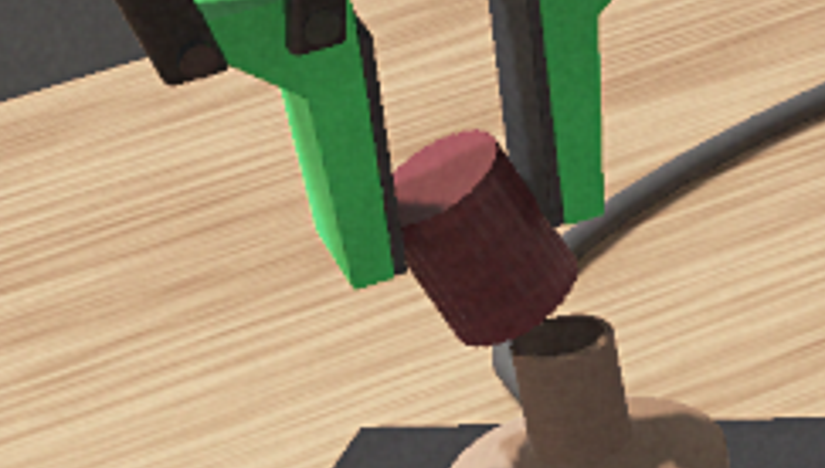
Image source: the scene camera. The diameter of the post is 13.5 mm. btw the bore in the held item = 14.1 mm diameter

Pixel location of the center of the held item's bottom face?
(516, 297)
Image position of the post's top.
(561, 336)
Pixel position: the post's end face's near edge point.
(565, 358)
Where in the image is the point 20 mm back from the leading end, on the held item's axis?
(437, 182)
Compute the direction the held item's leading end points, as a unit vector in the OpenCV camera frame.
[0.49, 0.75, 0.45]
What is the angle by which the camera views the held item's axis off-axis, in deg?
61°
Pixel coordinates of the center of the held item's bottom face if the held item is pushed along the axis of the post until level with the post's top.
(522, 329)
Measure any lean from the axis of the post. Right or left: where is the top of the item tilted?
left
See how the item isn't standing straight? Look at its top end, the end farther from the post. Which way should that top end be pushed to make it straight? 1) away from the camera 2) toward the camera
1
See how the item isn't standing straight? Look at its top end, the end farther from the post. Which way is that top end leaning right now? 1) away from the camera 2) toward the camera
2
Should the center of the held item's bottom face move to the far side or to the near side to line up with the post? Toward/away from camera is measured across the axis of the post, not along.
near side
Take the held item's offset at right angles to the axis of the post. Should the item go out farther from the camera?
No
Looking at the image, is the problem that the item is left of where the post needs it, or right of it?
It's left of it.
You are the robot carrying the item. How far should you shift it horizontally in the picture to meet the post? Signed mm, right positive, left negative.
+4.7 mm
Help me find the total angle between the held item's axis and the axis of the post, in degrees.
22°
